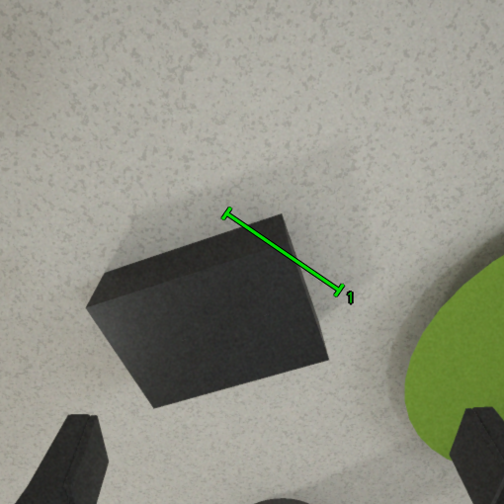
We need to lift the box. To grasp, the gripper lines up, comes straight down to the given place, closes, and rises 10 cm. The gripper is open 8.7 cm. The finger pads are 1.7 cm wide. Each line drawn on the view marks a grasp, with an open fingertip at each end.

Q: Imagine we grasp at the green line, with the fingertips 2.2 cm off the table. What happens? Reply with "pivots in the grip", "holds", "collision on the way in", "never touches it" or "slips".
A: slips
